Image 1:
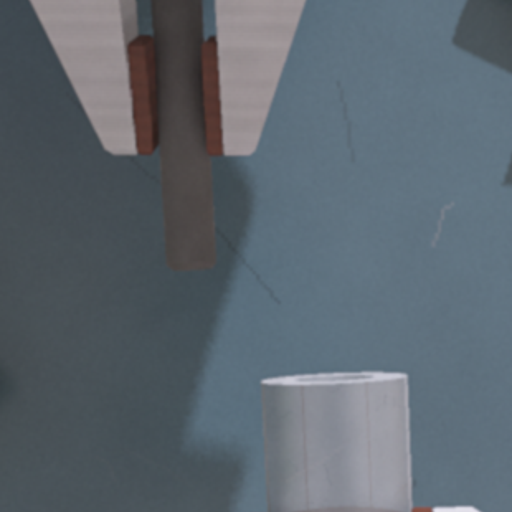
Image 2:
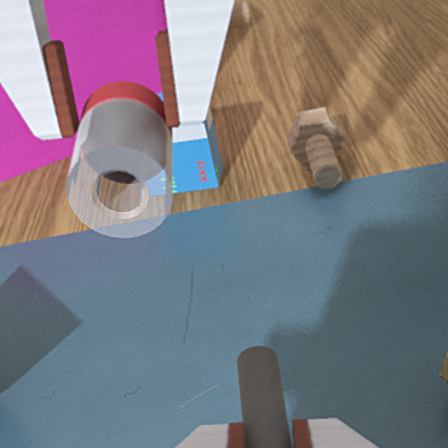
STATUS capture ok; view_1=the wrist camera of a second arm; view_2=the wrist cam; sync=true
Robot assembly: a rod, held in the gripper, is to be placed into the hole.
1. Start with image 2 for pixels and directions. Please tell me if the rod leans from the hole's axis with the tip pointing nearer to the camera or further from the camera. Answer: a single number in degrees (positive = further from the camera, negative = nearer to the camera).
0

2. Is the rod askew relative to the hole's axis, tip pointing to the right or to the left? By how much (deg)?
0°

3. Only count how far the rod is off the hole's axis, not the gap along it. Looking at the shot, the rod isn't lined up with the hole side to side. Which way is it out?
Right

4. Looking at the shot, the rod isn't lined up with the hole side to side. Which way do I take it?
Left

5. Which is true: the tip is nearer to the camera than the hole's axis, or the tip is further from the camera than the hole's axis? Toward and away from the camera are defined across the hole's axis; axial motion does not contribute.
Further
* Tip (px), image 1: (191, 269)
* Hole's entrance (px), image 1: (334, 378)
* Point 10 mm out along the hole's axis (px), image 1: (330, 288)
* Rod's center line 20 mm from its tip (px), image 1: (183, 122)
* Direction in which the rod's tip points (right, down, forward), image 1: [0.04, 1.00, 0.09]
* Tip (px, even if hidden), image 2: (256, 357)
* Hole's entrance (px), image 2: (120, 194)
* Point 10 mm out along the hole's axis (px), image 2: (116, 231)
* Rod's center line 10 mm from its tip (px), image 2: (262, 402)
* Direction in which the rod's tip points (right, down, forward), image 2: [-0.08, -0.71, 0.70]
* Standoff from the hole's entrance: 14.4 mm
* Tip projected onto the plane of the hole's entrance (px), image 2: (249, 302)
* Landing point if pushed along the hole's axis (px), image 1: (197, 372)
